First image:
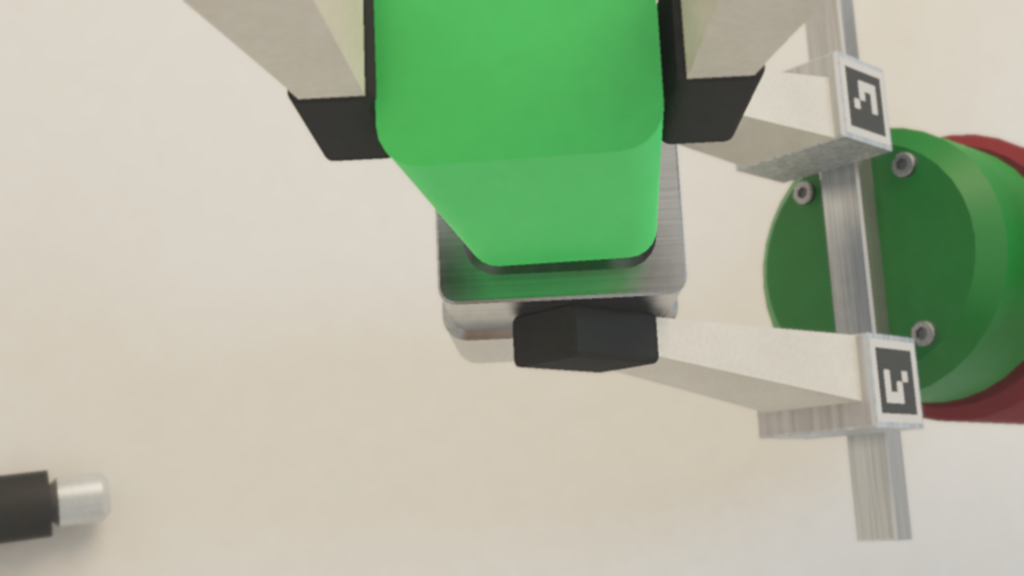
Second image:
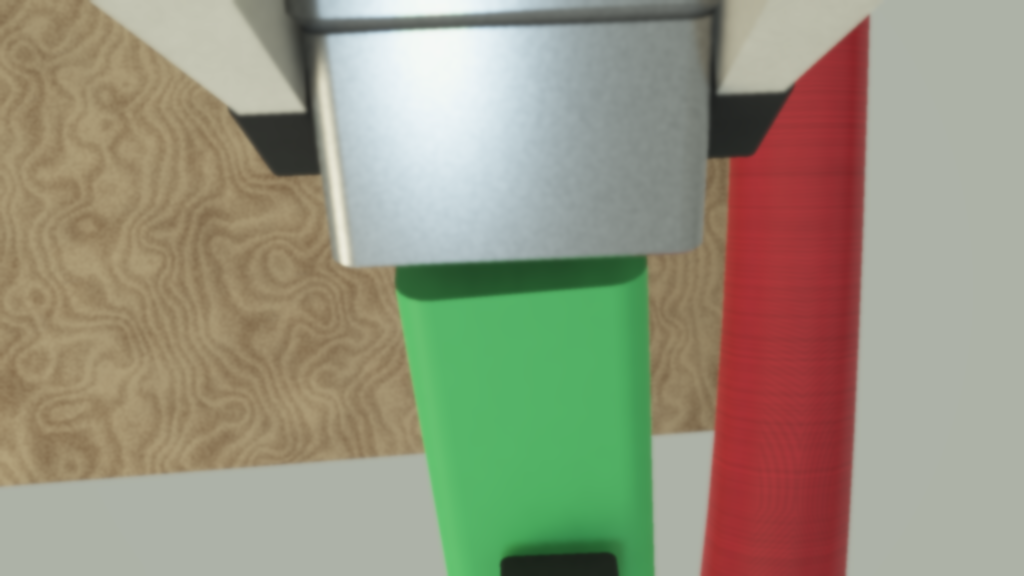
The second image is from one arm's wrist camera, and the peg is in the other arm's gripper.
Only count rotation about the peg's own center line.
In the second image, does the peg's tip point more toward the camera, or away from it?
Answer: Toward

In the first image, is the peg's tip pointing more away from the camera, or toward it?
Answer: Away

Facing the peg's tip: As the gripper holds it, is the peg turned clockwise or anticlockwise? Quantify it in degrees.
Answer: 0 deg
